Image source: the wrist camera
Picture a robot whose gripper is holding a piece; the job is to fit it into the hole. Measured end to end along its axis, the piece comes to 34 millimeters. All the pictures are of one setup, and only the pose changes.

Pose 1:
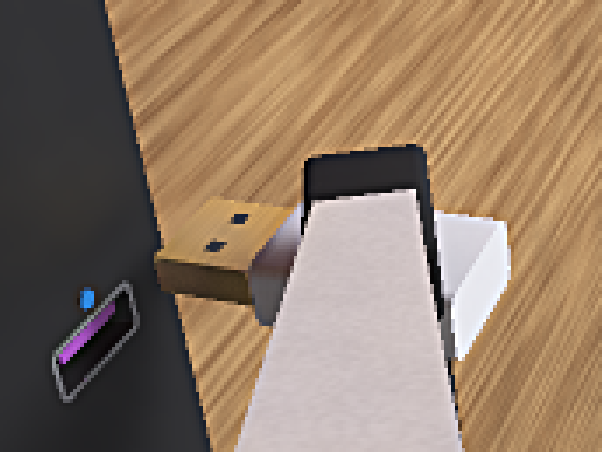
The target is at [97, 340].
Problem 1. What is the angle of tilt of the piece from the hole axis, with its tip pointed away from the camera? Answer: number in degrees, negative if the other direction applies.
-1
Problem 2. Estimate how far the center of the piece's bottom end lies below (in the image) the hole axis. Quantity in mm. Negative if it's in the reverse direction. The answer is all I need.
-11.8
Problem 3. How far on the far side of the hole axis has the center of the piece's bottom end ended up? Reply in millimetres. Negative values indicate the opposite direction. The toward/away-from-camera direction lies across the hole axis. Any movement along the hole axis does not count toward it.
4.3
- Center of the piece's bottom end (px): [185, 243]

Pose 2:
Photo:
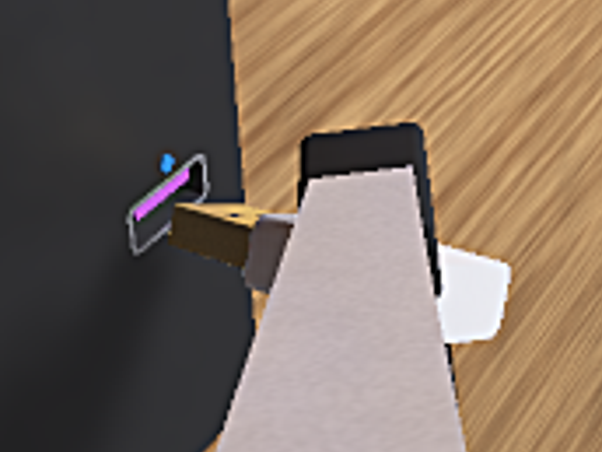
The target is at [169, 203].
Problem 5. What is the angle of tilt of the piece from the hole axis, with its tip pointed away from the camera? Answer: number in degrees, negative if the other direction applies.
9
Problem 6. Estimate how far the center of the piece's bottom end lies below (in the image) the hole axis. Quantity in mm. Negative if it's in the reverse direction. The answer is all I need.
0.8
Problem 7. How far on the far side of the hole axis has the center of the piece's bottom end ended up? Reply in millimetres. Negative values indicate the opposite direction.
-1.5
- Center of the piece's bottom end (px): [206, 224]

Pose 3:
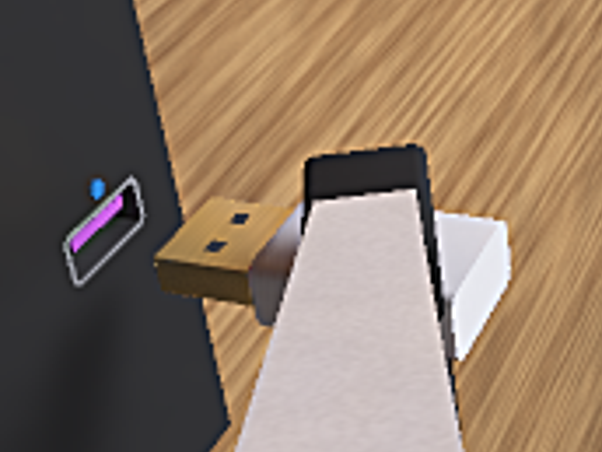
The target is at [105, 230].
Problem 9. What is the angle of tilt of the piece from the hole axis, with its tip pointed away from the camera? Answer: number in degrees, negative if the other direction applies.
0
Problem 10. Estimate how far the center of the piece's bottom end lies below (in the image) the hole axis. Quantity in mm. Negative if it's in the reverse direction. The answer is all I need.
0.0
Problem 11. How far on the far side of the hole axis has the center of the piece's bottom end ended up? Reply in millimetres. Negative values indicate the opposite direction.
0.0
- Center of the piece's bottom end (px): [185, 243]

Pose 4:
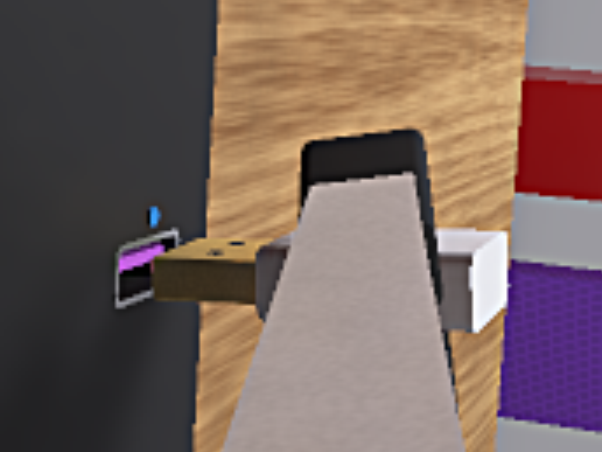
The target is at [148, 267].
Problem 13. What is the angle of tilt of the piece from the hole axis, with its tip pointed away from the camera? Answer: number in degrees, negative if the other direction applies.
1
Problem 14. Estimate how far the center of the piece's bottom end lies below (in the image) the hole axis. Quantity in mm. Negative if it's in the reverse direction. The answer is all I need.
-0.3
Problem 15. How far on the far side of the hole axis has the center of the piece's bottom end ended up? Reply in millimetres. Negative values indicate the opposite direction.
1.6
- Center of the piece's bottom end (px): [176, 267]

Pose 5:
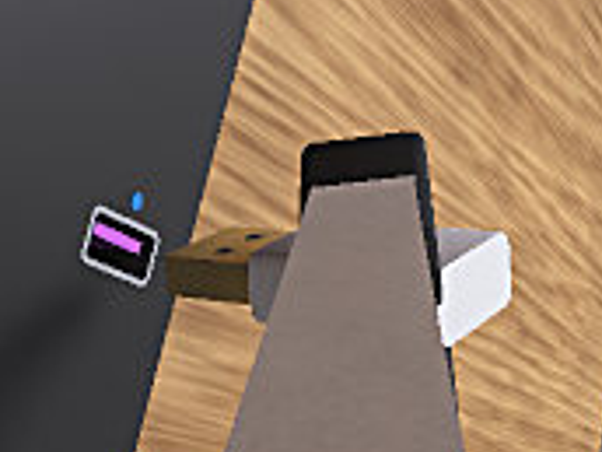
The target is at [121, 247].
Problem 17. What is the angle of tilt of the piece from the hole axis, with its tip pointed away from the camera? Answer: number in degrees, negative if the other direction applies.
8
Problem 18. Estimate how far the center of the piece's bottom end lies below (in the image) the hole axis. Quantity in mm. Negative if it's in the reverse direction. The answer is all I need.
0.0
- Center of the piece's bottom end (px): [199, 259]

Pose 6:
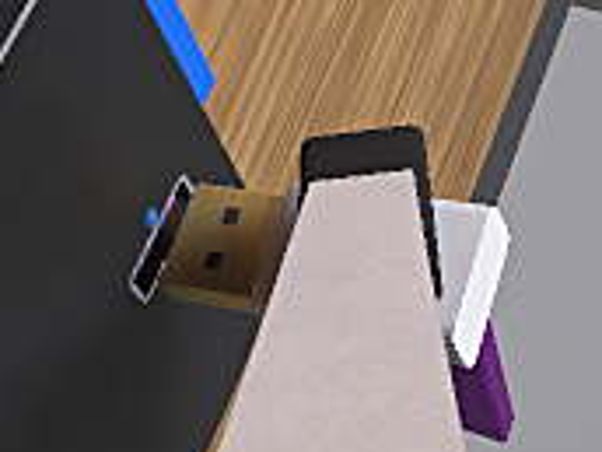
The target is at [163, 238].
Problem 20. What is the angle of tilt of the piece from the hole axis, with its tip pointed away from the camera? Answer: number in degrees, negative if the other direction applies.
8
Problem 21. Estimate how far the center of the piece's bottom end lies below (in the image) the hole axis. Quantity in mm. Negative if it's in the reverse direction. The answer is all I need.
-0.4
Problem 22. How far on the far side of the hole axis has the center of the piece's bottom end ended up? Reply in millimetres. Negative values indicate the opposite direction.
-2.8
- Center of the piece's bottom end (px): [184, 240]

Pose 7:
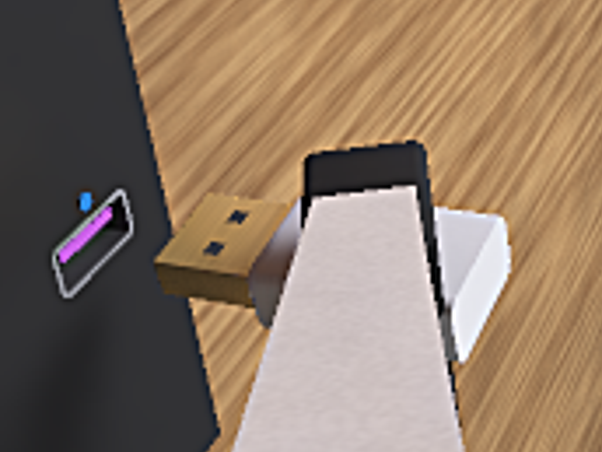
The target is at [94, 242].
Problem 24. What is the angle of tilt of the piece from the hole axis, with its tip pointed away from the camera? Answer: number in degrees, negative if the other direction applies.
0
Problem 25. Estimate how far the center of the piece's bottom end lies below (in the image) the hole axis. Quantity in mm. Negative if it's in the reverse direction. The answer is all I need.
-1.6
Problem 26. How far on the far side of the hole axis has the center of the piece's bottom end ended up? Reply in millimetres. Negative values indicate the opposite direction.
-0.3
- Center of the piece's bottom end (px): [185, 242]

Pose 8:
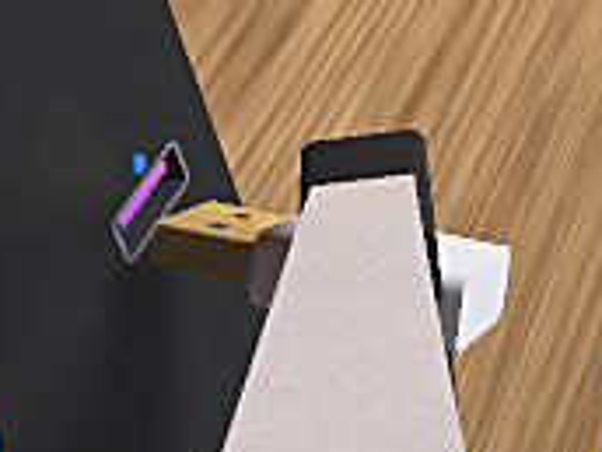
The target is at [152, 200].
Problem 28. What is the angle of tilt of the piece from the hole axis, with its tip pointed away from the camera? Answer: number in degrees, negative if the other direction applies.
-4
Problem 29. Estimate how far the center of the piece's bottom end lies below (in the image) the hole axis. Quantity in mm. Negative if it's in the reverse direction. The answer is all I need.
2.7
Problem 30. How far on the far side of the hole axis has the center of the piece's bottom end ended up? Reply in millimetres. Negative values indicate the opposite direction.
-0.4
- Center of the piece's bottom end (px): [181, 230]
